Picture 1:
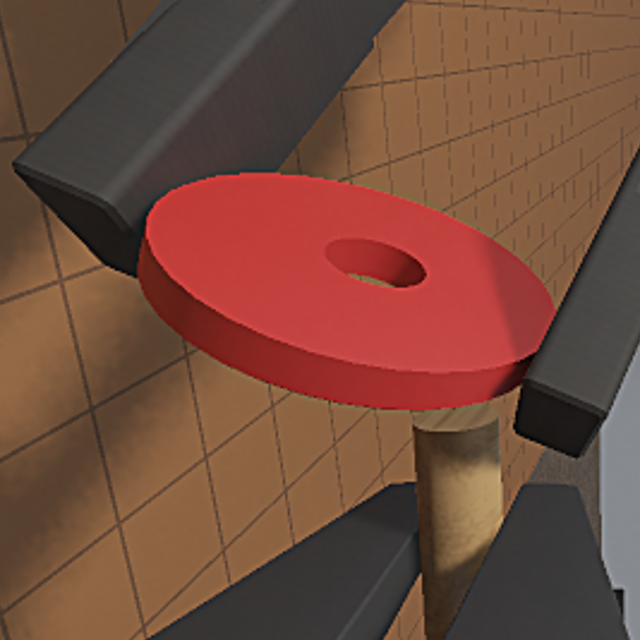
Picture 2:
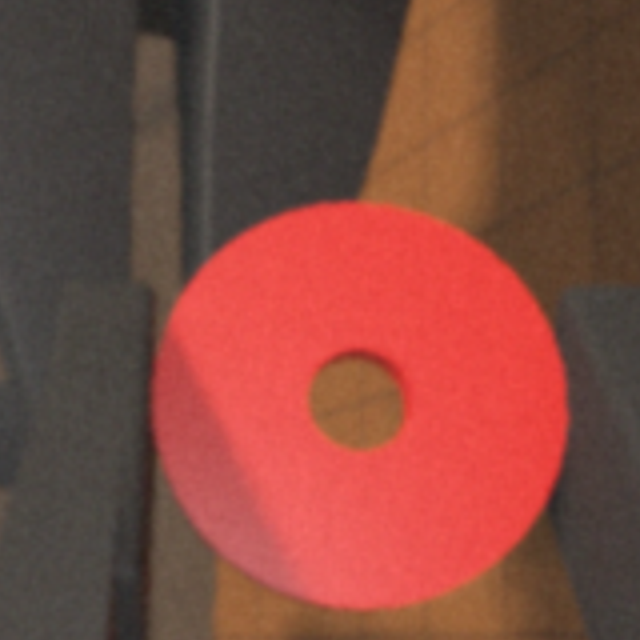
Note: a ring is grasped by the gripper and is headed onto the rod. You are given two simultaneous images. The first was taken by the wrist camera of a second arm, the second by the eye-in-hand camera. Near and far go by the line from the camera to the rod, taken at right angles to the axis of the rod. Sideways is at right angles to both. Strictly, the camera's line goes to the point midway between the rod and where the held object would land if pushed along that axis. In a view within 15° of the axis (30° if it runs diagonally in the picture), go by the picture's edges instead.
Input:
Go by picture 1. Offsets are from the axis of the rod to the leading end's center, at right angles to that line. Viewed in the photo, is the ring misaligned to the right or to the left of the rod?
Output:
Left
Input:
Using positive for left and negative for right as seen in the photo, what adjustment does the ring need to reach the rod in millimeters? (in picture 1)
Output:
-7.9 mm
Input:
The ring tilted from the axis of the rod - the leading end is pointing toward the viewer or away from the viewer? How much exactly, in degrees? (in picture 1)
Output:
Away, 19°
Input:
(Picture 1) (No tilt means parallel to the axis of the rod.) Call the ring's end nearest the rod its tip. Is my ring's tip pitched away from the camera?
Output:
Yes.
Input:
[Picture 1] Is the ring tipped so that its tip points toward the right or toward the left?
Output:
Its tip points toward the left.
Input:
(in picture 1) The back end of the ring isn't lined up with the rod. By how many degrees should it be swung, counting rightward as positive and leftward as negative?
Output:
-18°
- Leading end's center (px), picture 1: (364, 298)
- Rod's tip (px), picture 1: (456, 416)
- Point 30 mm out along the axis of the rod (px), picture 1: (442, 125)
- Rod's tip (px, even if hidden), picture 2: (214, 427)
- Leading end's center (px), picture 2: (353, 409)
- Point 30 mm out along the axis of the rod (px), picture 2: (381, 421)
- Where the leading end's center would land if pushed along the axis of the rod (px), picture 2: (286, 413)
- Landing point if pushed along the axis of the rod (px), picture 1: (373, 422)
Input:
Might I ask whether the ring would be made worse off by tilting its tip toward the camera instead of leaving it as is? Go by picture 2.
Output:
No
